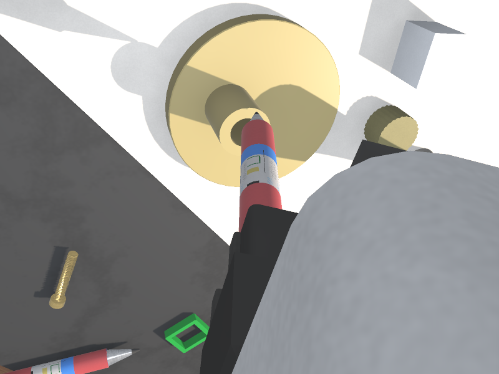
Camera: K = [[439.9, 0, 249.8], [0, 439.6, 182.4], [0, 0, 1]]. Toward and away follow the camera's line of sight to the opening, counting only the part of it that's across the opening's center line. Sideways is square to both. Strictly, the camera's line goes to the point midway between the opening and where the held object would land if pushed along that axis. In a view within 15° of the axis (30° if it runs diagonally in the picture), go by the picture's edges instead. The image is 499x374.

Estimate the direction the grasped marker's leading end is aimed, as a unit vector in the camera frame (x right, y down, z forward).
[0.00, -0.52, 0.85]
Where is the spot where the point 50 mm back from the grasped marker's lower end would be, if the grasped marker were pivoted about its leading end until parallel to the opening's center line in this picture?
[299, 168]
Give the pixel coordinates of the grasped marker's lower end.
[256, 113]
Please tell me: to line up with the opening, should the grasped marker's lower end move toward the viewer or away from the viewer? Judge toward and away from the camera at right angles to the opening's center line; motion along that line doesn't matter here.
Away
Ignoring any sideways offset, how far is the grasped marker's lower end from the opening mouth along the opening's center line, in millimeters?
3.3 mm
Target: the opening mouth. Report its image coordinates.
[245, 132]
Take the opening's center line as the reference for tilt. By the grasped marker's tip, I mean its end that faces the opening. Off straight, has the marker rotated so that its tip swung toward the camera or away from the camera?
Away from the camera
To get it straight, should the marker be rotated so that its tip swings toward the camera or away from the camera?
Toward the camera
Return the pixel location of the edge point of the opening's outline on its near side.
[237, 121]
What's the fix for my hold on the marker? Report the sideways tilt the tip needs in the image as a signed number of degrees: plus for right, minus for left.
-13°
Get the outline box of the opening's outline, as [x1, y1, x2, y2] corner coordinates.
[230, 118, 260, 146]
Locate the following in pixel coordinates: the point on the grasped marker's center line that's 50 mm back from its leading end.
[258, 164]
